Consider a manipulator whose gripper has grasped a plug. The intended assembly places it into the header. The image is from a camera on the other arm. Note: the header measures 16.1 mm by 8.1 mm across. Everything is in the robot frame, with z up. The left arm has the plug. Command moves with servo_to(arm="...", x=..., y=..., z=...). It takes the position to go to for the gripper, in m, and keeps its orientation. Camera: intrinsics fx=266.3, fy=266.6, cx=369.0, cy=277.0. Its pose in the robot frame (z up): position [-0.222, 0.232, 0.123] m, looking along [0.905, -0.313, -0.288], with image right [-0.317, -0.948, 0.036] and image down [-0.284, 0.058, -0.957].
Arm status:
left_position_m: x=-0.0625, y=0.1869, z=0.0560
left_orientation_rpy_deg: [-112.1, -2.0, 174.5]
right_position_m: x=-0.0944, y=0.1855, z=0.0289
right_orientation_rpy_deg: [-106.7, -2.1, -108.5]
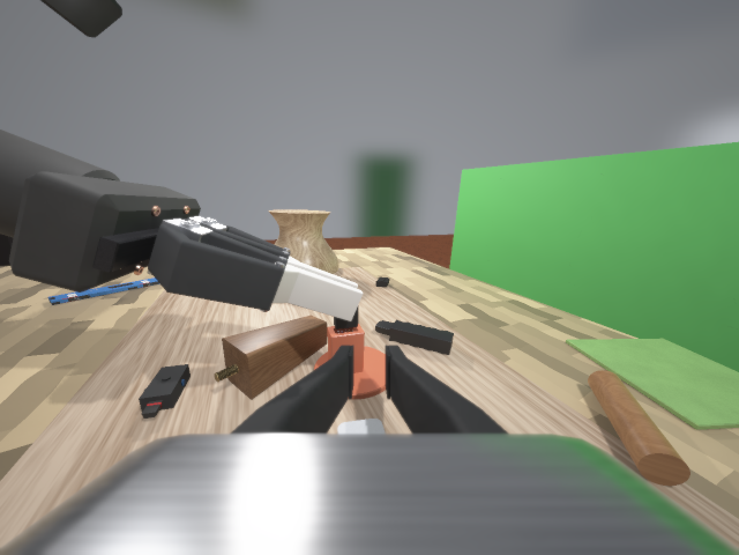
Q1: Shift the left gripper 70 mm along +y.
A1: servo_to(arm="left", x=-0.0625, y=0.2569, z=0.0560)
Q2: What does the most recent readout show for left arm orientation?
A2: [-112.1, -2.0, 174.5]
